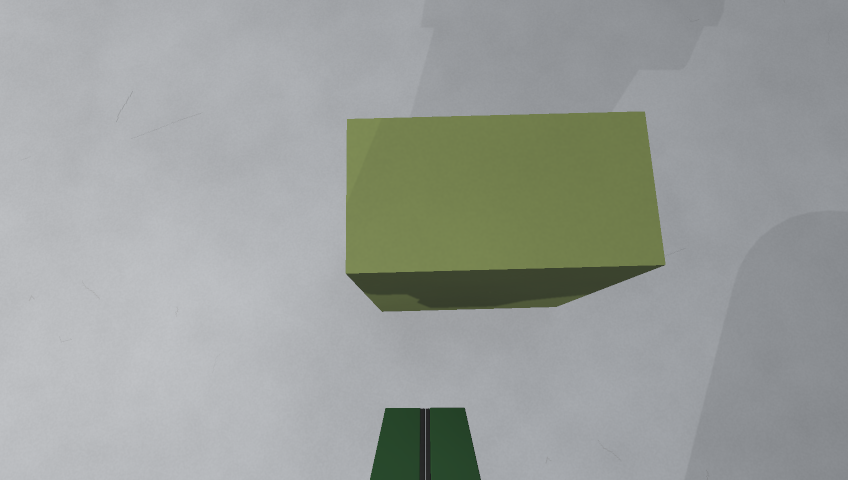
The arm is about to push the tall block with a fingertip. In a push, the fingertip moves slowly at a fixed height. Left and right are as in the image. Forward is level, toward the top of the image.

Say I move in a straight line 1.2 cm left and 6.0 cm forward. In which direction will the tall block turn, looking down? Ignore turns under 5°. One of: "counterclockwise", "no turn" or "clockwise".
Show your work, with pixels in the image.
The push goes from (425, 437) to (383, 222).
In the image, it goes mostly up.
The center of mass is at (479, 237).
The push's line passes left of the center of mass.
Pushing up, left of the center of mass, turns it clockwise.
Answer: clockwise

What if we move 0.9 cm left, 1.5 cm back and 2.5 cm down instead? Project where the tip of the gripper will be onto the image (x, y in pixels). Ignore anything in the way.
(396, 476)

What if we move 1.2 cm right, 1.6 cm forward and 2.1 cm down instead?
(462, 374)

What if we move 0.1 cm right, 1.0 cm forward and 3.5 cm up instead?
(430, 409)

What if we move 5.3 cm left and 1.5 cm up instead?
(205, 446)
